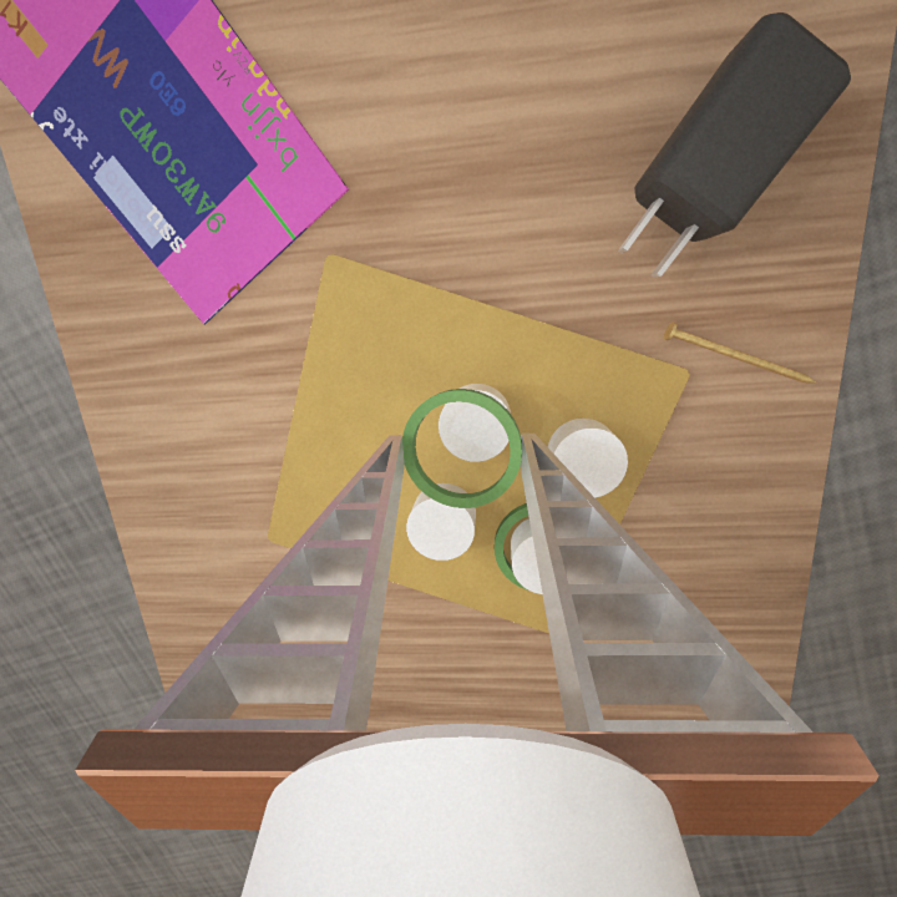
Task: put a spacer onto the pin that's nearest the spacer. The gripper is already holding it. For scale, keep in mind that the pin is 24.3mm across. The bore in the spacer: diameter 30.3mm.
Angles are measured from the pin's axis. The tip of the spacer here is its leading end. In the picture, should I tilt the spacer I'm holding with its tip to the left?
Yes

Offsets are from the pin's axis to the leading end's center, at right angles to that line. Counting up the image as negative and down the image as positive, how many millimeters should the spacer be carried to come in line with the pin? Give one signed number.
-4 mm

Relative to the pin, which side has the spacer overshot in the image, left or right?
Left
